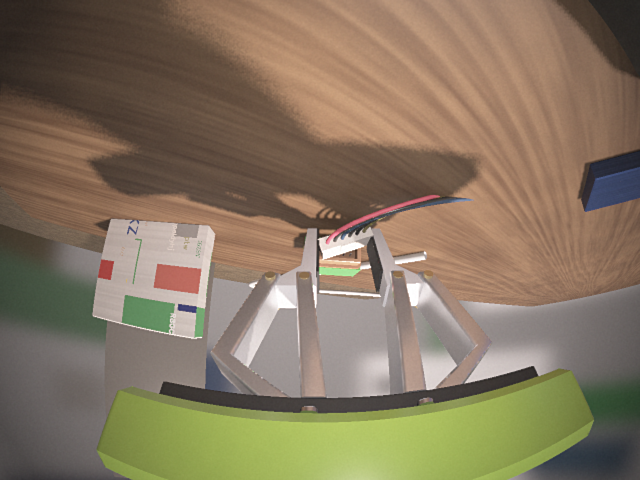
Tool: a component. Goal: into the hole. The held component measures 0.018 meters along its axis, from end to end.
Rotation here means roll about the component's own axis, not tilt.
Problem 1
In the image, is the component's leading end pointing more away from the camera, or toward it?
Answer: Away
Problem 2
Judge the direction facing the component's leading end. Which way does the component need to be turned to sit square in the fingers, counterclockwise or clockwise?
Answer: Counterclockwise
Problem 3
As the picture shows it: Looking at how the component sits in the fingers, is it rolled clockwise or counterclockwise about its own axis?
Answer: Counterclockwise
